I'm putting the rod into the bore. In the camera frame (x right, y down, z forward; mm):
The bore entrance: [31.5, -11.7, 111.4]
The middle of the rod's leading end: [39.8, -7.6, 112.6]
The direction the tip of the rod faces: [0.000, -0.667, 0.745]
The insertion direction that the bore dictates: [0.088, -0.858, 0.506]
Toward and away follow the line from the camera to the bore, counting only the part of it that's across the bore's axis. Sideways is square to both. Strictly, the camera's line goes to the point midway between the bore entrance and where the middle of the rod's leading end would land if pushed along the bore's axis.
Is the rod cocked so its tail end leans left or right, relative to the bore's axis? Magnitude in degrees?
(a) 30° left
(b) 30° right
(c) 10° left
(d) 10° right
d

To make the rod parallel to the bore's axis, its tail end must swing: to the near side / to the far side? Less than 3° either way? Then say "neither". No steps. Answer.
far side

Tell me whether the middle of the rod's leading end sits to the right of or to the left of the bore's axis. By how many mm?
7.2 mm right

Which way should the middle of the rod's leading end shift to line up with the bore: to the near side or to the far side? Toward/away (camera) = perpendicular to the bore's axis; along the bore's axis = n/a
near side
